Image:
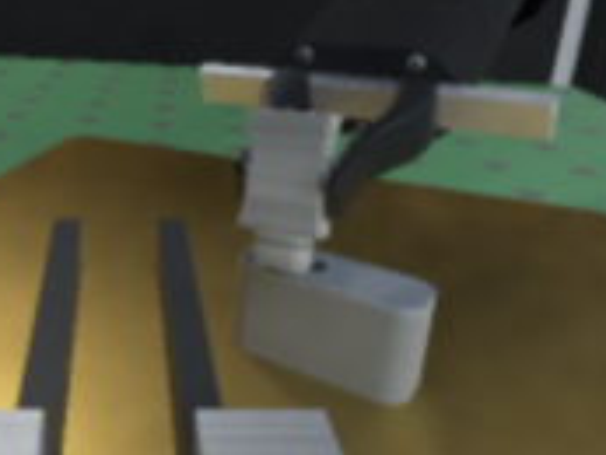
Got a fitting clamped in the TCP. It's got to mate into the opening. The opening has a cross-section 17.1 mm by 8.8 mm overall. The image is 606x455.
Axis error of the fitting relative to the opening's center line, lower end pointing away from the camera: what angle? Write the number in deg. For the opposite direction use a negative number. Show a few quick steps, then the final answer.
If it were straight, the fitting would be seen about 65° from end-on
It's seen about 77° from end-on
Its tail end leans 77 - 65 = 12° away from the camera, so its lower end points toward the camera
Answer: -12
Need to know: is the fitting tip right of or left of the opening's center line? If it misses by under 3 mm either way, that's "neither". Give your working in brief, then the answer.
Lower end at (278, 265), opening at (293, 259)
Gap along the axis ≈ 2.5 mm
Pushed straight in, it lands at (278, 274)
Its miss has a component of 14.1 px left
Scale that way ≈ 3.73 px/mm
Offset = 14.1 / 3.73 = 3.8 mm
Answer: Left
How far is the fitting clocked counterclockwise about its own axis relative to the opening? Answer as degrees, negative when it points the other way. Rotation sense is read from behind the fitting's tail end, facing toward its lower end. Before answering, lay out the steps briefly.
Across its lower end, its midline runs from (252, 259) to (306, 271)
Matched to the opening, that would run from (252, 259) to (306, 271)
So it's rolled about 0°
Answer: 0
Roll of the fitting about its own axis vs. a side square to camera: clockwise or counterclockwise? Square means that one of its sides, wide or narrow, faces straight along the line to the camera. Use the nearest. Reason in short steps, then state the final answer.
Across its lower end, its midline runs from (252, 259) to (306, 271)
Square to the camera, that would run from (249, 262) to (309, 269)
So it's rolled about 22° clockwise
Answer: Clockwise
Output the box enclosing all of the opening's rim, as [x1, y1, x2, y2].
[264, 249, 323, 270]
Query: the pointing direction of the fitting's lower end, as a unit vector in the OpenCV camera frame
[-0.07, 0.99, 0.13]
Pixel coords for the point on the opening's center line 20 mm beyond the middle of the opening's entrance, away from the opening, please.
(302, 192)
